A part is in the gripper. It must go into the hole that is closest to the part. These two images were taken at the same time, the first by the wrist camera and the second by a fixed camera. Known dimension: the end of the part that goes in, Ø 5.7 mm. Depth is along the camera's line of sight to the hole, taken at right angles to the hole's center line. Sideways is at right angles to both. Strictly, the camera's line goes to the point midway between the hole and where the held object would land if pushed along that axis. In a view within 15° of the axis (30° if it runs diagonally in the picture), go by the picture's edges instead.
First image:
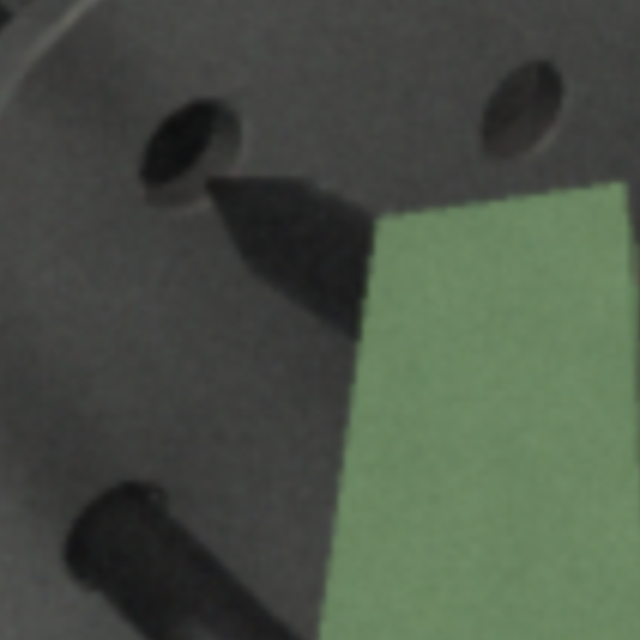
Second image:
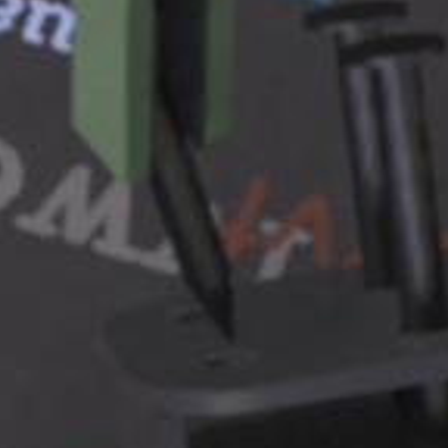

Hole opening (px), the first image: (195, 157)
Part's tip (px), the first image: (211, 184)
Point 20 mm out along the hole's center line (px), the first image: (433, 350)
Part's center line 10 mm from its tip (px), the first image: (307, 242)
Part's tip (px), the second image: (231, 340)
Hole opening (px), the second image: (230, 358)
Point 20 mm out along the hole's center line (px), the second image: (207, 189)
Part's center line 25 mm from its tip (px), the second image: (163, 148)
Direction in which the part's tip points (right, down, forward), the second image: [0.32, 0.88, 0.36]
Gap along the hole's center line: 2 mm
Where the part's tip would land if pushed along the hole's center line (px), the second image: (233, 359)
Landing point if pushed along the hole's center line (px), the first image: (186, 164)

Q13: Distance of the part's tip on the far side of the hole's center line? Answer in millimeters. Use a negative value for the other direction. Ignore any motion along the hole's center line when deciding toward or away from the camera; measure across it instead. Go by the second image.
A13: 0

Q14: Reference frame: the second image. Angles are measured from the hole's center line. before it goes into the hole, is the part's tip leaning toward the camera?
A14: no

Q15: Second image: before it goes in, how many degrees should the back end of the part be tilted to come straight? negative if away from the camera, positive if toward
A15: -10°
